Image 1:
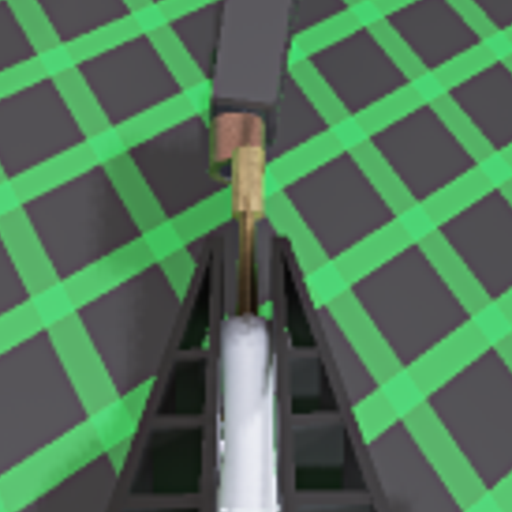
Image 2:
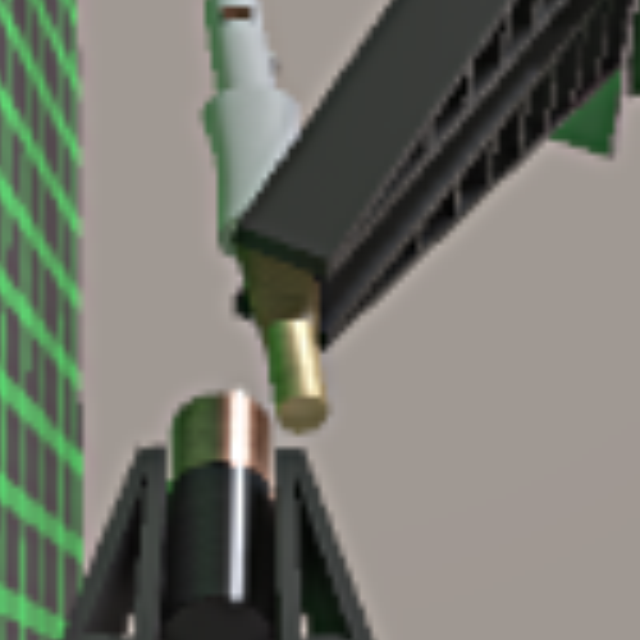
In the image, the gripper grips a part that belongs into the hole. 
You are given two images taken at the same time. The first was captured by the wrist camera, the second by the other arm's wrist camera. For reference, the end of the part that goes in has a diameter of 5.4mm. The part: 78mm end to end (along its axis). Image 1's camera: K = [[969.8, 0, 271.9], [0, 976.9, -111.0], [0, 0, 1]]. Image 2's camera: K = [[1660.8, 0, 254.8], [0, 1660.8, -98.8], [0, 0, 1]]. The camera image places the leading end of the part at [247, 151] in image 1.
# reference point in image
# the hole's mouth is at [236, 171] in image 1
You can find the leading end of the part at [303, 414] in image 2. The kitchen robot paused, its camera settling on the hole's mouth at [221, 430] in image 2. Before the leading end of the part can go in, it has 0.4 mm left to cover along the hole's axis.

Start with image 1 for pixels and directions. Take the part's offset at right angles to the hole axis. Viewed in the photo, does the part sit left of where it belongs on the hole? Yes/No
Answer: No

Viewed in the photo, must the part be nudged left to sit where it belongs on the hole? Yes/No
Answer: Yes

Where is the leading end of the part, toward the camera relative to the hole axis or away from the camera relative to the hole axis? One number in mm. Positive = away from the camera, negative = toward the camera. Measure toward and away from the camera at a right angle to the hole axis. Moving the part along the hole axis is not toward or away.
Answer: -8.0

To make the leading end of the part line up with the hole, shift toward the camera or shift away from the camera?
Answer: away

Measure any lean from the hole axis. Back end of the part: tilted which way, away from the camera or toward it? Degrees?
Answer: Away from the camera, 6°

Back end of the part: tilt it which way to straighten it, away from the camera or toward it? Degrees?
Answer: Toward the camera, 6°
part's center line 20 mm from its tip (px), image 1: [247, 274]
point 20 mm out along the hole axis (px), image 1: [236, 287]
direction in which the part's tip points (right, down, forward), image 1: [-0.02, -0.80, 0.60]
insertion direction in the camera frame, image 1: [-0.02, -0.74, 0.68]
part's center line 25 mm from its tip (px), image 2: [274, 250]
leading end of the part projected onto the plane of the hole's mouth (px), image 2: [303, 417]
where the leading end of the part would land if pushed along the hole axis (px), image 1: [247, 149]

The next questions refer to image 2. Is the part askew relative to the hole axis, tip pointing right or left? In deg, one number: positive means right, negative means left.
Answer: 6

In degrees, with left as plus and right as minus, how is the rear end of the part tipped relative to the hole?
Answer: +6°
